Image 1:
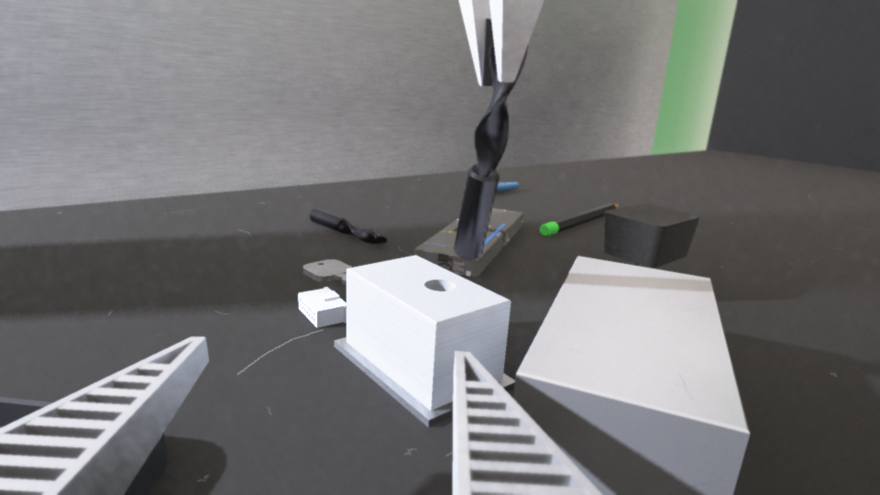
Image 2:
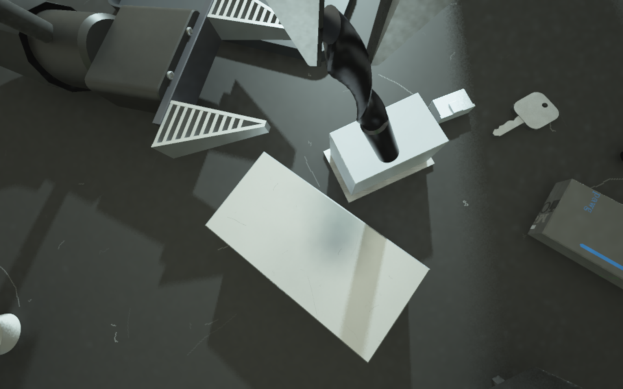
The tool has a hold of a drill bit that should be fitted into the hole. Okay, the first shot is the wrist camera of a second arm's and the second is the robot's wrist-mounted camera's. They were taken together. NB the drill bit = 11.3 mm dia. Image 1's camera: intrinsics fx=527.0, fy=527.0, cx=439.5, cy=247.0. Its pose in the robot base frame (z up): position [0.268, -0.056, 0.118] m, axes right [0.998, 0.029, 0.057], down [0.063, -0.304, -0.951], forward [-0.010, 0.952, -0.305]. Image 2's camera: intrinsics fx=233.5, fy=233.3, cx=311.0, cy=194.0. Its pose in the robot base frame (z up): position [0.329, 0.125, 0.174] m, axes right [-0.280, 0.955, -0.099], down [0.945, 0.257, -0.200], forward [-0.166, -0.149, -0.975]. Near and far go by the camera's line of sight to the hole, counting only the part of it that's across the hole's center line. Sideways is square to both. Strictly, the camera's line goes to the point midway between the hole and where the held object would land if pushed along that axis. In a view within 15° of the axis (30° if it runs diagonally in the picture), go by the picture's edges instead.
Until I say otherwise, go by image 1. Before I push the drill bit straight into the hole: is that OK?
No. Tilt the drill bit's top 5 degrees to the left and 20 degrees further from the camera, pivoting on its leading end. Shift the drill bit 10.0 mm to the left and 1.9 mm nearer to the camera. Then guide it straight in.
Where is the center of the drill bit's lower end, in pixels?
[467, 252]
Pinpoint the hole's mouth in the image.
[439, 285]
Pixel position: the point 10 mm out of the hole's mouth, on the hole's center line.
[441, 261]
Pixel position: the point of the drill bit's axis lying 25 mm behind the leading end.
[478, 198]
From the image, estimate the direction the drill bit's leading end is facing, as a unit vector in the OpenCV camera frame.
[-0.12, 0.78, 0.62]
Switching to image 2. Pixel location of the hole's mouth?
[383, 146]
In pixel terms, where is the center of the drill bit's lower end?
[388, 153]
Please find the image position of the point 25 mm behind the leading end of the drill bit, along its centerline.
[379, 133]
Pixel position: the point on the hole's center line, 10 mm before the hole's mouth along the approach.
[387, 138]
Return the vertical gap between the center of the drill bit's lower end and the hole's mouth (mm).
13.8 mm
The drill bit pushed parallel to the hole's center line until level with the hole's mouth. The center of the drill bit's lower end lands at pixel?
[383, 162]
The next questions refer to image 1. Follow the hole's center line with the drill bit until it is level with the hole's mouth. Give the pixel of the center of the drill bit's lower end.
[465, 285]
